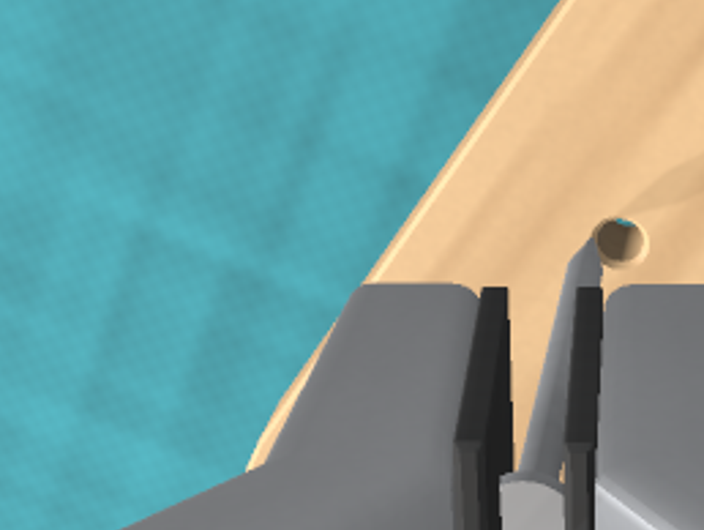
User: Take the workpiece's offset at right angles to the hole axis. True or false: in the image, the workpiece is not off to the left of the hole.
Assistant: False
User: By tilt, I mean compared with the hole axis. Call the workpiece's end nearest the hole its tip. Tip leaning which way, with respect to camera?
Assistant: Toward the camera.
